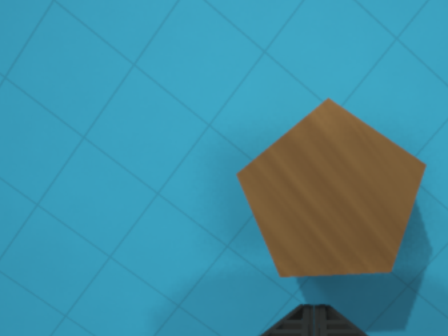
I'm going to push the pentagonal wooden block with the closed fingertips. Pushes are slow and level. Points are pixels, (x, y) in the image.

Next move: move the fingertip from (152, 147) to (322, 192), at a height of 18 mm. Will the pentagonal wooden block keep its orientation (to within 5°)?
Yes.

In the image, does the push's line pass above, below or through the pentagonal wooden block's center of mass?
Through it

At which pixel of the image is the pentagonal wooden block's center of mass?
(330, 192)

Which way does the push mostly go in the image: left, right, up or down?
right
